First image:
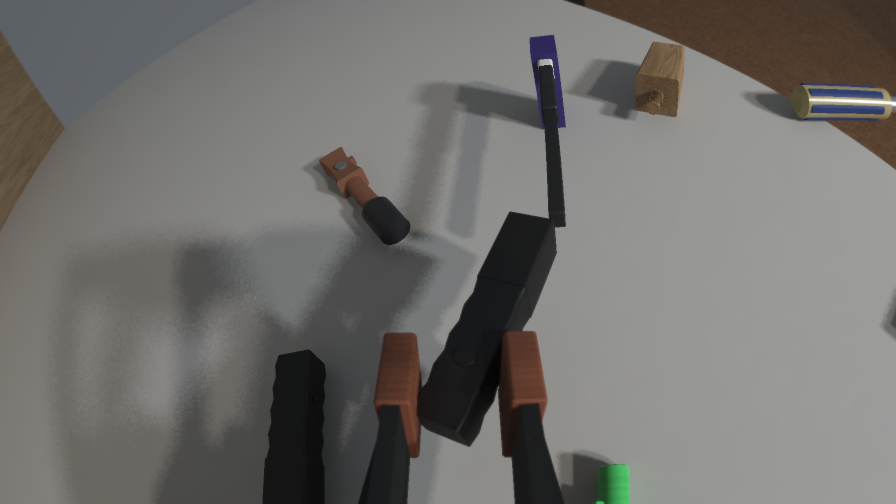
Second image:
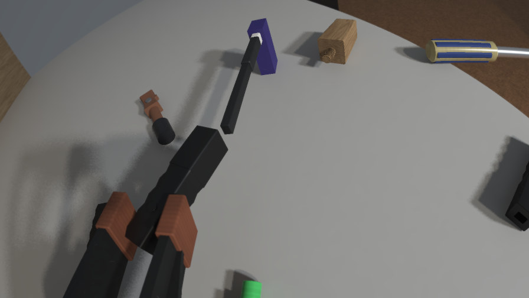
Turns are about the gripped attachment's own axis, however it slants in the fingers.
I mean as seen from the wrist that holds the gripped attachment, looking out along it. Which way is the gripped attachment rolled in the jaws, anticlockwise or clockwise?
anticlockwise
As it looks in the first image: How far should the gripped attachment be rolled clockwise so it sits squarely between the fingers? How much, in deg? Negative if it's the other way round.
+13
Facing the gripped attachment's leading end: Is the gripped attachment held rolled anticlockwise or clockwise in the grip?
clockwise
